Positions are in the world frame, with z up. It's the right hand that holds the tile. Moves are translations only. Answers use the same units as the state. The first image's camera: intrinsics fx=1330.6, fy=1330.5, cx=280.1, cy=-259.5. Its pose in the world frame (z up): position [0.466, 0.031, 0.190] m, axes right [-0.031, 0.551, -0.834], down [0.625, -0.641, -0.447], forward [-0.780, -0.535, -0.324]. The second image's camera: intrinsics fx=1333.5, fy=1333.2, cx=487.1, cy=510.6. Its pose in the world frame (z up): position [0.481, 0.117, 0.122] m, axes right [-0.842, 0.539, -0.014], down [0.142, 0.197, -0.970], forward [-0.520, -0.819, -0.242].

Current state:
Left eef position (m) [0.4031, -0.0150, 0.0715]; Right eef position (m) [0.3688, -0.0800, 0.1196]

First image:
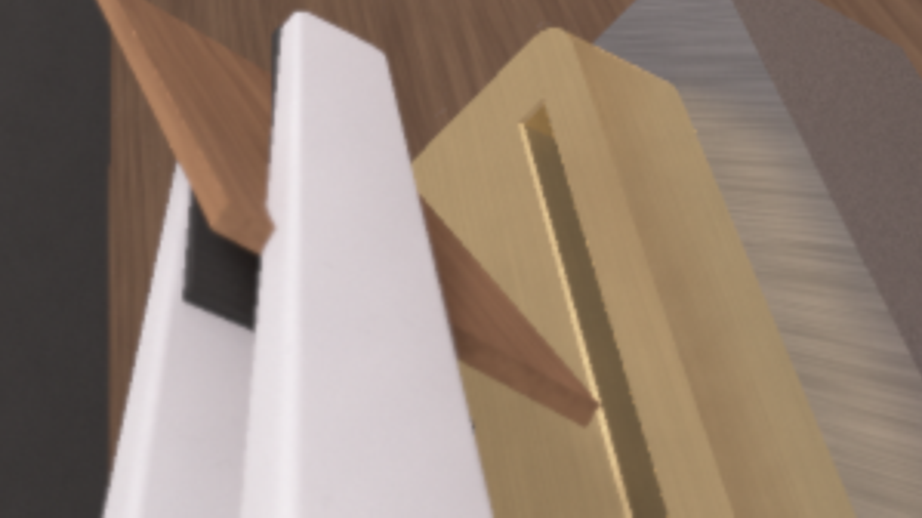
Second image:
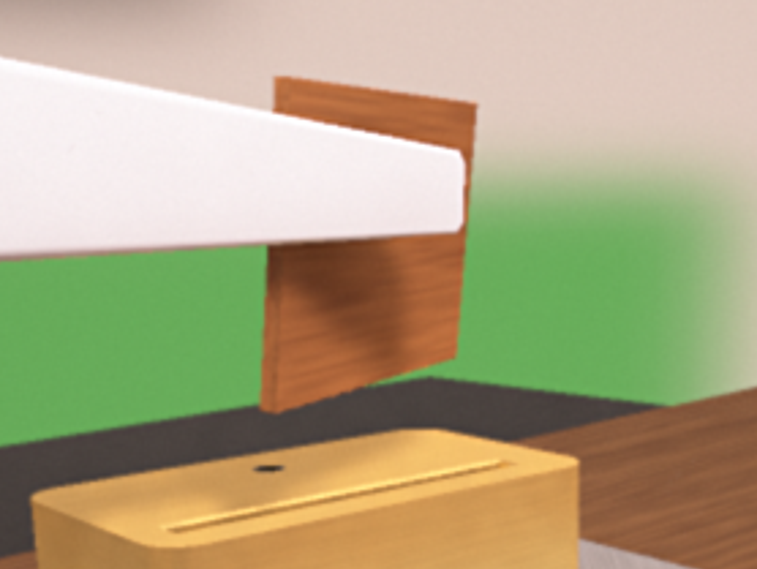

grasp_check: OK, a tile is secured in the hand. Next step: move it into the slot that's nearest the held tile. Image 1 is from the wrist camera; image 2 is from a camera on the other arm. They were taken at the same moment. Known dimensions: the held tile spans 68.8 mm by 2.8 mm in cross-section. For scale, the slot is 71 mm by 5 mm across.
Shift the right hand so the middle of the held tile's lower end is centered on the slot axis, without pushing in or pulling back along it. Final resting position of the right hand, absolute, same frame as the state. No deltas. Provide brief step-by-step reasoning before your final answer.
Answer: Now at [0.3688, -0.0800, 0.1196]
Move by [0.0057, 0.0039, 0.0000]
x: 0.3688 + 0.0057 = 0.3745
y: -0.0800 + 0.0039 = -0.0761
z: 0.1196 + 0.0000 = 0.1196
=> [0.3745, -0.0761, 0.1196]
